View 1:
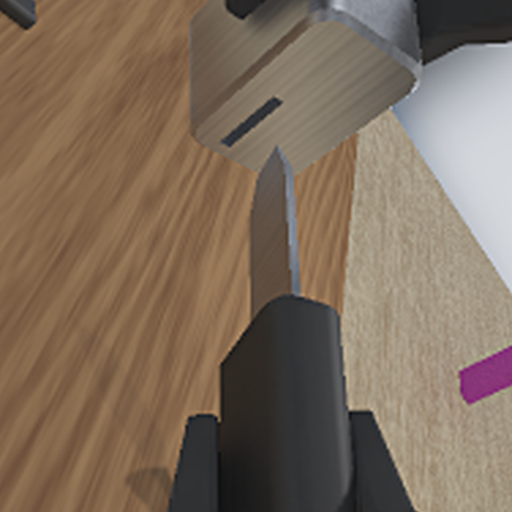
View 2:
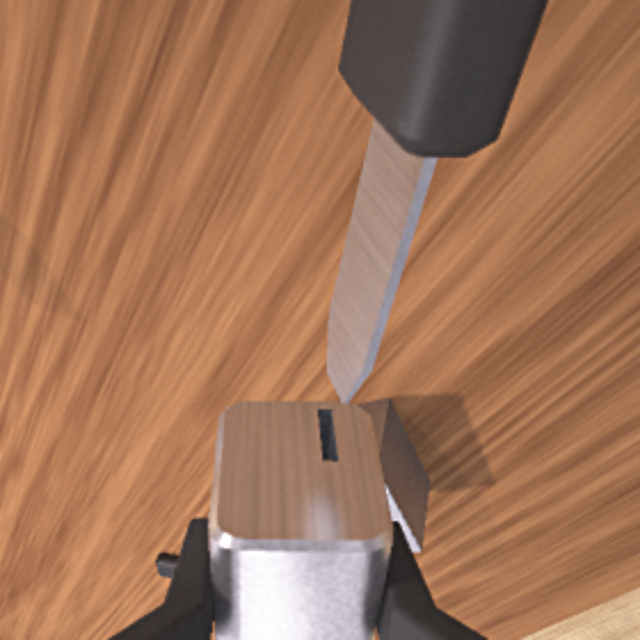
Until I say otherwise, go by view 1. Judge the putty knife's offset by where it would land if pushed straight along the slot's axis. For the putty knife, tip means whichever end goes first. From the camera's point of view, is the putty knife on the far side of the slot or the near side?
The near side
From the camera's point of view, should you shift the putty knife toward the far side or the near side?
The far side
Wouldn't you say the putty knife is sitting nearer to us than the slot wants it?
Yes
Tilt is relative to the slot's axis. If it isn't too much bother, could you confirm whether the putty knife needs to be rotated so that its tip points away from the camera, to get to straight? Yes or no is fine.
No
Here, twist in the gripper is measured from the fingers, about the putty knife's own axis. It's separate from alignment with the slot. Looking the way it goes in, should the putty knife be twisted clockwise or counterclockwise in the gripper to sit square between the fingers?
It should be twisted counterclockwise in the gripper.
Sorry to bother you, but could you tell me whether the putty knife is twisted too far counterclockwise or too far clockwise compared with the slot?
Counterclockwise
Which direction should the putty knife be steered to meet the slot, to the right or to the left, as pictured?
It should be steered to the left.
